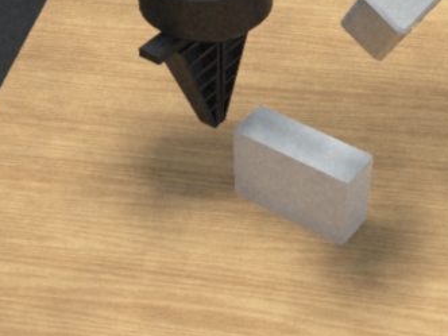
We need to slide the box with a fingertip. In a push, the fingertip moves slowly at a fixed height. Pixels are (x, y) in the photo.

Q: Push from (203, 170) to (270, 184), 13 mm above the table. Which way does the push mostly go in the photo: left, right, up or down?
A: right

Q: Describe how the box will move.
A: It slides along with almost no turn.
